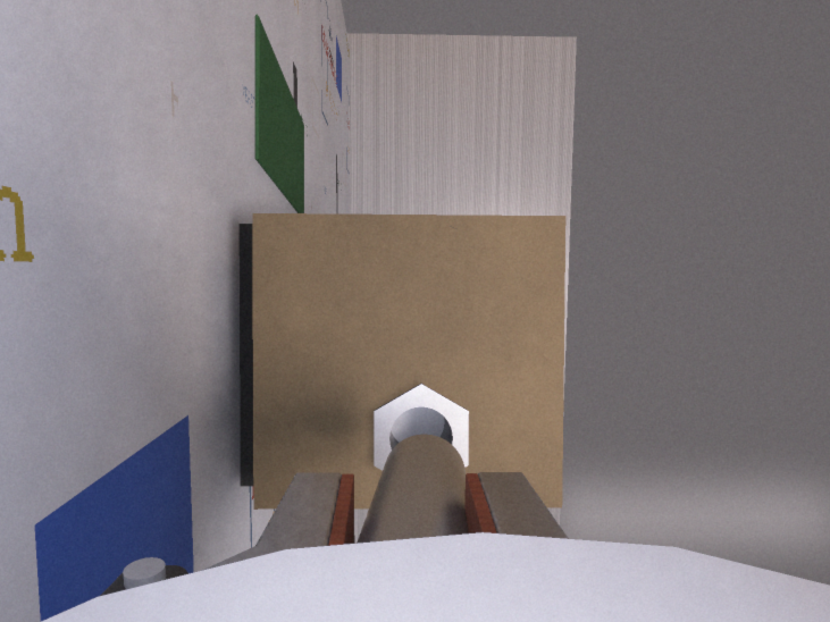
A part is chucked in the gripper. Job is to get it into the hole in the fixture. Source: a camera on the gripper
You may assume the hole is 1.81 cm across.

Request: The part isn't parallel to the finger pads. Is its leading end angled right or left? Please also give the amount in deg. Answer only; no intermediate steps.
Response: right, 6°
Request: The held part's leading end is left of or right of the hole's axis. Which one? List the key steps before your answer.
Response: Leading end at (424, 473), hole at (421, 438)
Gap along the axis ≈ 41.2 mm
Pushed straight in, it lands at (416, 437)
Its miss has a component of 4.6 px left
Scale that way ≈ 3.5 px/mm
Offset = 4.6 / 3.5 = 1.3 mm
=> left
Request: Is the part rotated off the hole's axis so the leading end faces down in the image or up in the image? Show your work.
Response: Leading end at (424, 473)
30 mm back along its center line: (416, 532)
If it were straight, that would be at (434, 518)
The difference has a component of 13.8 px down in the image
At about 5.82 px/mm, that's 13.8 / 5.82 = 2.4 mm
Its rear end leans asin(2.4 / 30) = 5° that way, so its leading end points up in the image
=> up
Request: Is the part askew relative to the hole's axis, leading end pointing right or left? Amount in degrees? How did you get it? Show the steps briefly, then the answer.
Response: Leading end at (424, 473)
30 mm back along its center line: (416, 532)
If it were straight, that would be at (434, 518)
The difference has a component of 18.3 px left
At about 5.88 px/mm, that's 18.3 / 5.88 = 3.1 mm
Its rear end leans asin(3.1 / 30) = 6° that way, so its leading end points right
=> right, 6°
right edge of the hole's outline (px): (452, 438)
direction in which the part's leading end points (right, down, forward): [0.08, -0.11, 0.99]
